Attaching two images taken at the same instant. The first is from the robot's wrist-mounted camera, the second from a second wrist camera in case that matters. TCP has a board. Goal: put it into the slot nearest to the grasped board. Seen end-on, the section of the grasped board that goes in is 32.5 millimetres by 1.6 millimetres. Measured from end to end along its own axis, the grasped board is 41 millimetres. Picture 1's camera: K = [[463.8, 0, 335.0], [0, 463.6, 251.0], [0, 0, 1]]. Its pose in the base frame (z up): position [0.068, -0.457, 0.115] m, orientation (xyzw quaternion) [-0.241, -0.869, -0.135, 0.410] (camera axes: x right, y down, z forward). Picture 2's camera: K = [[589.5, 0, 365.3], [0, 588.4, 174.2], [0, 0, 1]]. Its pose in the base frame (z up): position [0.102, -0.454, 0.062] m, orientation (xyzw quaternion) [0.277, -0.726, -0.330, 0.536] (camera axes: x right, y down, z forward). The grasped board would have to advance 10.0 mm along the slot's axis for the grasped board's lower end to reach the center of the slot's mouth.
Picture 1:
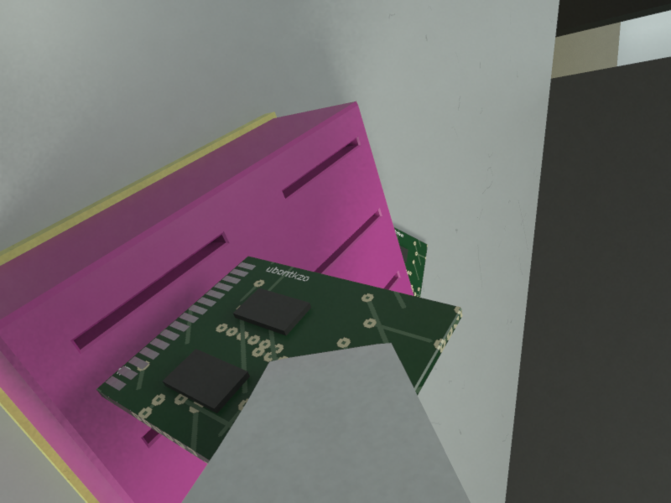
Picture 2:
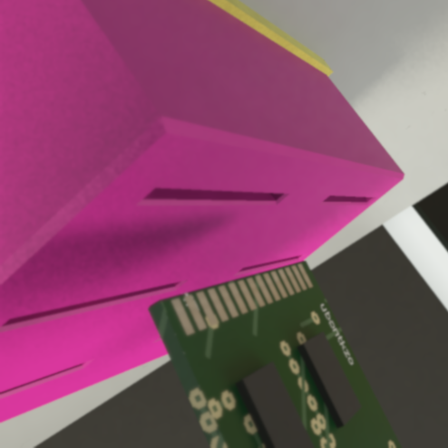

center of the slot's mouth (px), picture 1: (161, 285)
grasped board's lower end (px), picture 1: (183, 316)
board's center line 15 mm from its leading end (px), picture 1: (248, 342)
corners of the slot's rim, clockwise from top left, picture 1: (74, 340), (223, 234), (227, 242), (81, 350)
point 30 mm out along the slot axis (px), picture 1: (277, 303)
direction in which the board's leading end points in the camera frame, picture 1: [-0.81, -0.17, 0.56]
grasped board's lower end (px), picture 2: (243, 278)
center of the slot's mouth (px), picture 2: (229, 198)
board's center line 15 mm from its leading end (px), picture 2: (301, 395)
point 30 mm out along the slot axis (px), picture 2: (370, 399)
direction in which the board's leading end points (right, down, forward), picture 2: [-0.47, -0.86, 0.18]
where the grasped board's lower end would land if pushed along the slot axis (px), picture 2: (198, 211)
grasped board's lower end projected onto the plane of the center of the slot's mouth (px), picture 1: (151, 309)
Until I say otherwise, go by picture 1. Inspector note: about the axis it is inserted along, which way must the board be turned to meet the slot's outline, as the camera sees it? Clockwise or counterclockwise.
clockwise
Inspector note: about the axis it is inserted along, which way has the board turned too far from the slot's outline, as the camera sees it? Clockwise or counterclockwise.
counterclockwise
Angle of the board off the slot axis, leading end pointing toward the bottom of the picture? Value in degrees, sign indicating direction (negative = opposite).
-6
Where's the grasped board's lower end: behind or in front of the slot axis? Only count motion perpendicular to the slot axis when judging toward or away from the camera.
in front
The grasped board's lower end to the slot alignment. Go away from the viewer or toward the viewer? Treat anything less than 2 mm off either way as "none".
none
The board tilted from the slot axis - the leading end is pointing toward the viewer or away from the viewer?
toward
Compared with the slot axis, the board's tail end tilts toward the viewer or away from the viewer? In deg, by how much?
away, 6 degrees
